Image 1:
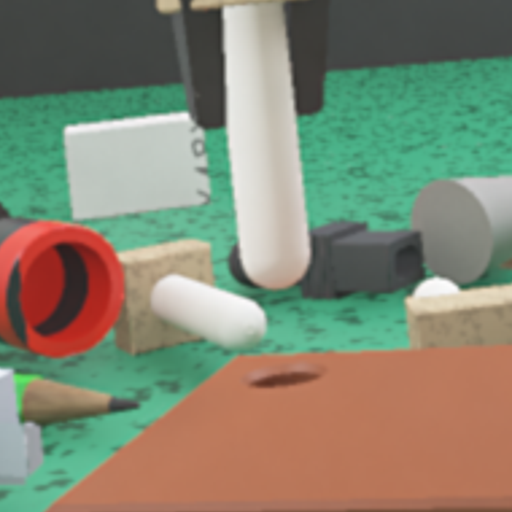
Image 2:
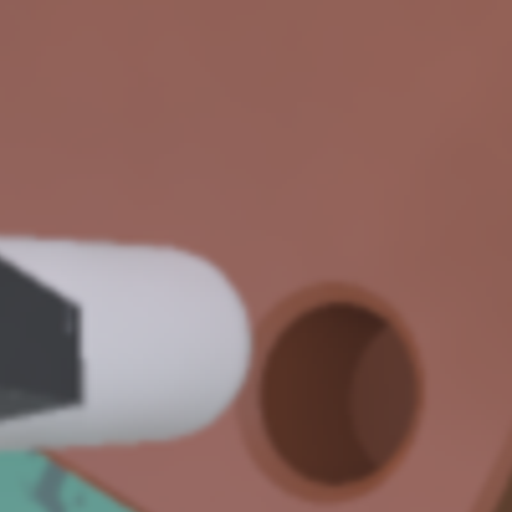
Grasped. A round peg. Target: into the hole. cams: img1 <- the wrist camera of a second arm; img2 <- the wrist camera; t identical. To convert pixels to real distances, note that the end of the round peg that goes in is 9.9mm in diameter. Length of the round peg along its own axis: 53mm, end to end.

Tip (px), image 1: [279, 287]
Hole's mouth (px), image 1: [284, 375]
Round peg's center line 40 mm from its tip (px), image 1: [249, 13]
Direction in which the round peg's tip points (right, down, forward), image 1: [0.11, 0.99, -0.02]
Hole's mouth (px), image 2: [327, 394]
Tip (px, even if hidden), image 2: [205, 344]
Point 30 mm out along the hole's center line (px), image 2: [27, 380]
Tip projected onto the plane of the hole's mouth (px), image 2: [323, 353]
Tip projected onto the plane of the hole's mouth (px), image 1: [288, 378]
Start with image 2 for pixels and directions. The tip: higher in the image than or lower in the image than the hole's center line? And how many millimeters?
Higher, 2 mm
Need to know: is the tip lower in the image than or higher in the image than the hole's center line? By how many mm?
Higher, 2 mm
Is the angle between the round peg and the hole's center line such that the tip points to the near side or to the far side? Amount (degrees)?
0°
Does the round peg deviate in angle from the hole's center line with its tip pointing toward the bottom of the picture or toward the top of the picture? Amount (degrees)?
Up, 2°
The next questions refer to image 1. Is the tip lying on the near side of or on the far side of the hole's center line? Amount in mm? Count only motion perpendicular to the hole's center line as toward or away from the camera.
Near side, 2 mm
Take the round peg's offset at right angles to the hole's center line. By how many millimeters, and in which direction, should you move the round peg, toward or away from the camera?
2 mm away from the camera
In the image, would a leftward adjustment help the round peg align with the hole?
Yes
